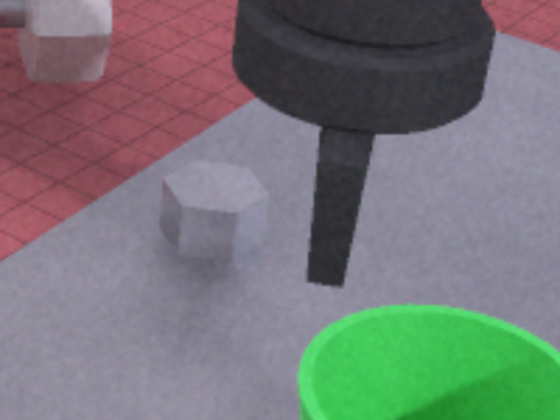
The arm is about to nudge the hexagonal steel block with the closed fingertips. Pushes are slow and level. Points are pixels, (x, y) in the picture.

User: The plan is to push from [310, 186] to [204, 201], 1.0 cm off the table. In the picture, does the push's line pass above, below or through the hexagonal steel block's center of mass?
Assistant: Above it

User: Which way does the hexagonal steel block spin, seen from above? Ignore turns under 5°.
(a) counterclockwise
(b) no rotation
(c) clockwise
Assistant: a
